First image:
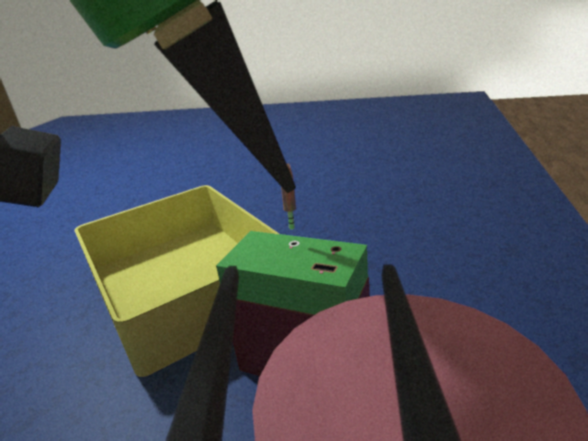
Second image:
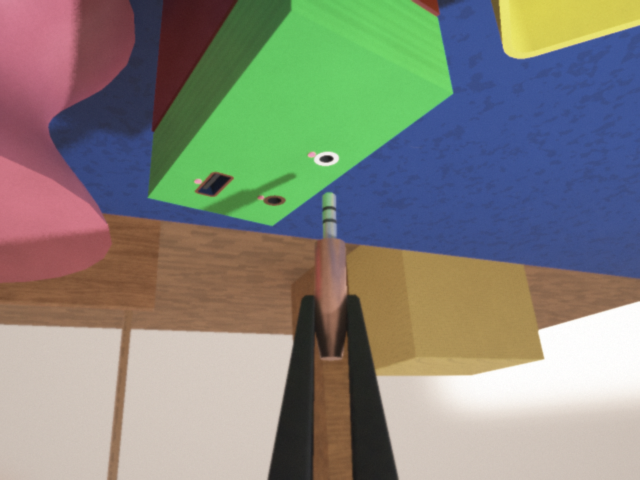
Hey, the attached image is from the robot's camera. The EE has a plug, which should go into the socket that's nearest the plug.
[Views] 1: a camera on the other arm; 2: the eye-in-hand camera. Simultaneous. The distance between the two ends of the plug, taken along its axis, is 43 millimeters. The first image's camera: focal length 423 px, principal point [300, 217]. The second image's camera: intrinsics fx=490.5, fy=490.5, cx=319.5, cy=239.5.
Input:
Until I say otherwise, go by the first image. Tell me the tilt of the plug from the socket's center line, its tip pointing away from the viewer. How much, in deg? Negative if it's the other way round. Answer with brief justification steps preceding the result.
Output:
If it were straight, the plug would be seen about 61° from end-on
It's seen about 59° from end-on
Its tail end leans 61 - 59 = 2° toward the viewer, so its tip points away from the viewer
=> 2
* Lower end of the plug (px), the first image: [292, 228]
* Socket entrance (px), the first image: [294, 243]
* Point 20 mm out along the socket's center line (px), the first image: [290, 215]
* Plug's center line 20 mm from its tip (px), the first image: [289, 200]
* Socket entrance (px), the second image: [326, 158]
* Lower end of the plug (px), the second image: [329, 194]
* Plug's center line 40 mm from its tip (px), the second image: [331, 347]
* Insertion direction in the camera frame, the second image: [-0.06, -0.92, 0.39]
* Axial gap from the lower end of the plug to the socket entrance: 11.0 mm
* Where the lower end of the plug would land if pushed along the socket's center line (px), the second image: [326, 158]
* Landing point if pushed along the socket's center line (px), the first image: [294, 243]
